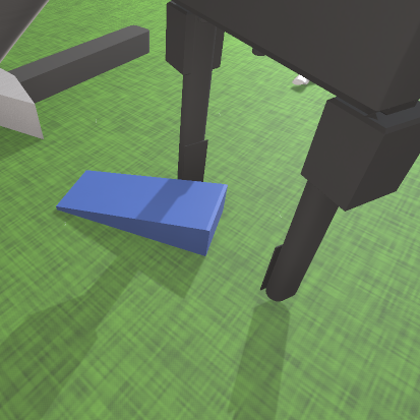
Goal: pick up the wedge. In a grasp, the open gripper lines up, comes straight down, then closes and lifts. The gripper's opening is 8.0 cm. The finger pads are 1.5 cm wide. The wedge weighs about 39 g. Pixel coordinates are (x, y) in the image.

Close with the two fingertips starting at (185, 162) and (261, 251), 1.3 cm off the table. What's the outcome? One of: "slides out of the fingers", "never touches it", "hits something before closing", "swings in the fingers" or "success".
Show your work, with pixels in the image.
Way in: clear.
The fingers overlap it by 0.8 cm from their tips.
They meet a corner or a slope.
That's too steep for friction to hold.
Answer: slides out of the fingers
